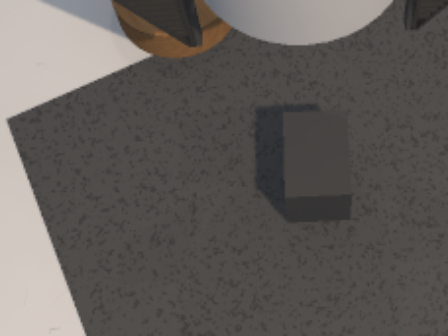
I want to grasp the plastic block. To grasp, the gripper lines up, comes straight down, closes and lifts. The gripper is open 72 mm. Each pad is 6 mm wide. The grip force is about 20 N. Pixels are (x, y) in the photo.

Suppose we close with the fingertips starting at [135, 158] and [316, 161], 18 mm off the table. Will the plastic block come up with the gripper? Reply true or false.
false
